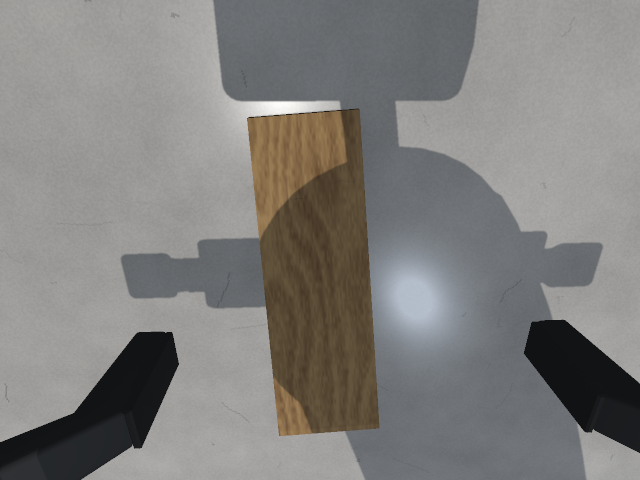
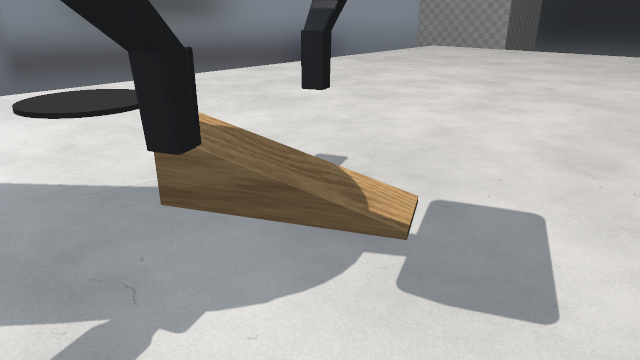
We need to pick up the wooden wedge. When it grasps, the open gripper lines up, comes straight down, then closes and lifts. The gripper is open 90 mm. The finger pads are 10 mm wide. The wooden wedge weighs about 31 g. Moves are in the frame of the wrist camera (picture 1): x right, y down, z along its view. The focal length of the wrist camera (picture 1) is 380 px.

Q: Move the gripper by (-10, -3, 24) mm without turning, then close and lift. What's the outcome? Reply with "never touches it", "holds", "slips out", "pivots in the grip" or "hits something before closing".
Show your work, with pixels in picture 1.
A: Open fingertips: (174, 316) and (455, 308)
Their height above the table: 15 mm
Way in: clear.
The fingers overlap it by 7 mm from their tips.
Width at the pads: 32 mm
Once gripped, the pads press on it head-on.
Weight: about 31 g
Center of mass: (319, 307), 2 mm horizontally from the middle of where it's gripped
The pads can hold that.
Answer: holds

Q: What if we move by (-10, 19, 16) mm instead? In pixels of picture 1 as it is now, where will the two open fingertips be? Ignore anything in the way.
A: (163, 397) and (464, 387)
